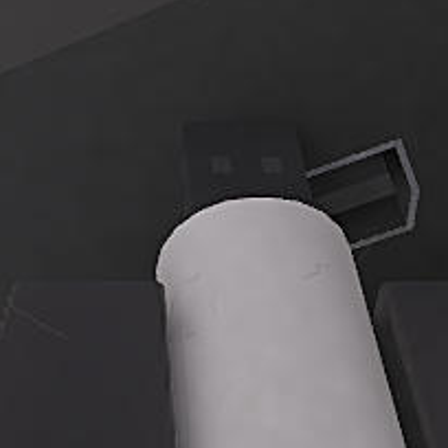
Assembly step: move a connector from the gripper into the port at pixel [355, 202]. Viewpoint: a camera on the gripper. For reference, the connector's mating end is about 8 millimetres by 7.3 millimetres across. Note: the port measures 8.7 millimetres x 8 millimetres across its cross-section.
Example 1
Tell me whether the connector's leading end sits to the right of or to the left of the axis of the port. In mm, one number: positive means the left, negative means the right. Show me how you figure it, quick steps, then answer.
Tip at (234, 159), port at (355, 202)
Gap along the axis ≈ 1.0 mm
Pushed straight in, it lands at (232, 151)
Its miss has a component of 107.3 px to the left
Scale that way ≈ 13.08 px/mm
Offset = 107.3 / 13.08 = 8.2 mm
=> 8.2
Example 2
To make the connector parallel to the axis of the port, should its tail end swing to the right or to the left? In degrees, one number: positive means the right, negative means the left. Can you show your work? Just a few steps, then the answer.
Tip at (234, 159)
20 mm back along its center line: (266, 349)
If it were straight, that would be at (266, 349)
The difference has a component of 0.0 px to the right
At about 16.25 px/mm, that's 0.0 / 16.25 = 0.0 mm
Its tail end leans asin(0.0 / 20) = 0° that way
=> 0
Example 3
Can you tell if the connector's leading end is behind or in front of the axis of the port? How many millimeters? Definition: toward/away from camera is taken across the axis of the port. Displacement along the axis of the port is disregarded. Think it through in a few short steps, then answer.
Tip at (234, 159), port at (355, 202)
Gap along the axis ≈ 1.0 mm
Pushed straight in, it lands at (232, 151)
Its miss has a component of 78.0 px toward the viewer
Scale that way ≈ 10.1 px/mm
Offset = 78.0 / 10.1 = 7.7 mm
=> 7.7 mm in front
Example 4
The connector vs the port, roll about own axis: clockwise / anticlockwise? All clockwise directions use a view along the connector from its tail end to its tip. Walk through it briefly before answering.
Across its tip, its midline runs from (181, 159) to (286, 159)
Matched to the port, that would run from (185, 177) to (284, 141)
So it's rolled about 26° clockwise
=> clockwise
